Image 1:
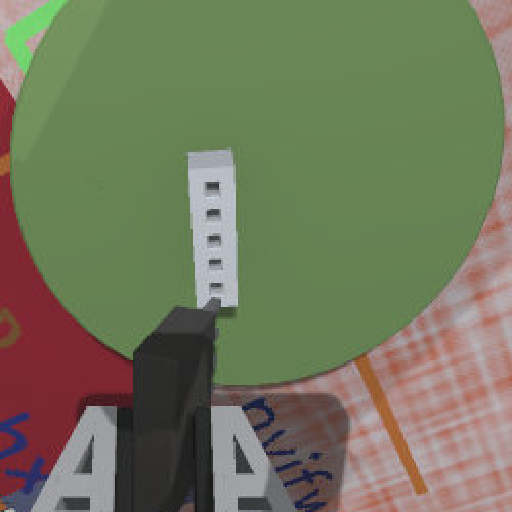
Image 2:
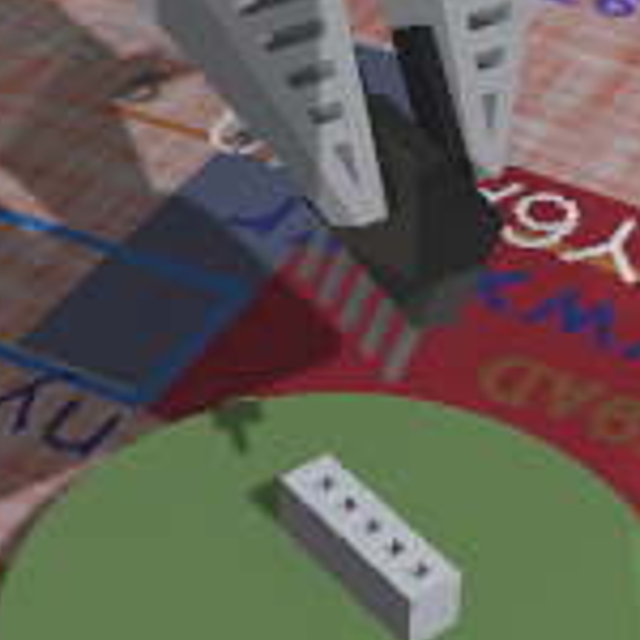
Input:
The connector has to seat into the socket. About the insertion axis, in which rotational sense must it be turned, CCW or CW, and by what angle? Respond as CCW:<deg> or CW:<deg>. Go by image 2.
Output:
CCW:5

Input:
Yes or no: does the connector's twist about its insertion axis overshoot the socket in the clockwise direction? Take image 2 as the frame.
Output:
Yes

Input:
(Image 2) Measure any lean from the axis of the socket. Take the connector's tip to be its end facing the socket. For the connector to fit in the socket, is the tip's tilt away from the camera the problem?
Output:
No

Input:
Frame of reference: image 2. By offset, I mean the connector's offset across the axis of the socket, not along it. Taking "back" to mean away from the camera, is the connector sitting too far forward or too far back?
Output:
too far back

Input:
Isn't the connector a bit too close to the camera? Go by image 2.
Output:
No

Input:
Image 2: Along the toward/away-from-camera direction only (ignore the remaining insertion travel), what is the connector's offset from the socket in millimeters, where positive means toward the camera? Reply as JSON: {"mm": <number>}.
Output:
{"mm": -7}

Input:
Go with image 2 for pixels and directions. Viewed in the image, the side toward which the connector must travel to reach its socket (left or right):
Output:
Right

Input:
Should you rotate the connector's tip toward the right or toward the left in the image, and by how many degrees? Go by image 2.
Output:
Toward the right, 20°

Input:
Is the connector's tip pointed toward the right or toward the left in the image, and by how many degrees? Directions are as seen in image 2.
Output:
Toward the left, 20°

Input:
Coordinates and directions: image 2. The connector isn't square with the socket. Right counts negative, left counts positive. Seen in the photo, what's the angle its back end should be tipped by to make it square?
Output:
20°
